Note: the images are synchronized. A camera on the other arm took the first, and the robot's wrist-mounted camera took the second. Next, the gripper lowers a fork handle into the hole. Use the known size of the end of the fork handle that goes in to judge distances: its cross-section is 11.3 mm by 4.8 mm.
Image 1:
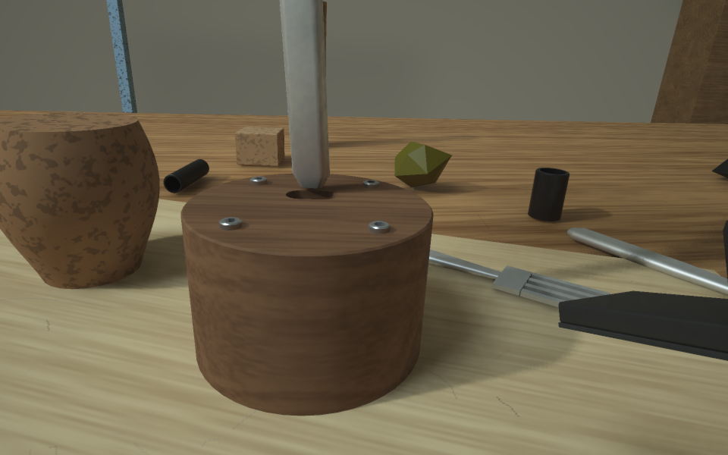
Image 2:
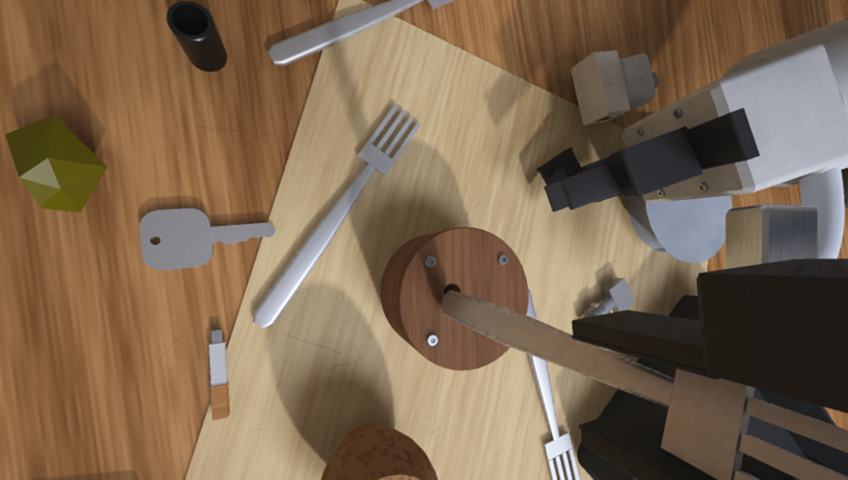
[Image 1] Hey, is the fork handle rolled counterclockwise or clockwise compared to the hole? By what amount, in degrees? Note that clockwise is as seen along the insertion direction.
Clockwise, 18 deg

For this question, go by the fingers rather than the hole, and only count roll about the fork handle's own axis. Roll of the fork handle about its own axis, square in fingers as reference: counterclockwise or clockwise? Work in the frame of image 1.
Clockwise

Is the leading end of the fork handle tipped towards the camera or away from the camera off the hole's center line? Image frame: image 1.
Away

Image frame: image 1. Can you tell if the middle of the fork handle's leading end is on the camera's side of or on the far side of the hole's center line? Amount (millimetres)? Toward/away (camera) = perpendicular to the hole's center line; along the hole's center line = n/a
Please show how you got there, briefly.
Image 1: leading end at (311, 186), hole at (311, 194)
Image 2: leading end at (445, 301), hole at (452, 299)
Let g be the gap along the axis, d the offset away from image 1's camera, and s the offset to the right in image 1
s ≈ 0.0 mm
In image 1 it looks 2.5 mm out along the axis: 0.96 g + 0.3 d = 2.5
In image 2 it looks -3.0 mm out along the axis: 0.41 g - 0.85 d - 0.34 s = -3.0
Solving: g = 1.3 mm, d = 4.2 mm
=> Far side, 4.2 mm

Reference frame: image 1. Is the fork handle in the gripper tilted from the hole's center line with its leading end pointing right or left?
Right

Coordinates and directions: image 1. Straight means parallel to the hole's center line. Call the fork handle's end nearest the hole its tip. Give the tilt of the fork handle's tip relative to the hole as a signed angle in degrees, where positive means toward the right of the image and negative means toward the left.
+3°
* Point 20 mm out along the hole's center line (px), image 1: (311, 124)
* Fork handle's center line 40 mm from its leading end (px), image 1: (303, 40)
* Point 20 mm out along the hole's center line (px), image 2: (472, 305)
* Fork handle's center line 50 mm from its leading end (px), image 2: (511, 328)
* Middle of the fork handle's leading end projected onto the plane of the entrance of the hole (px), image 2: (444, 301)
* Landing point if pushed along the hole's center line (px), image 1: (311, 190)
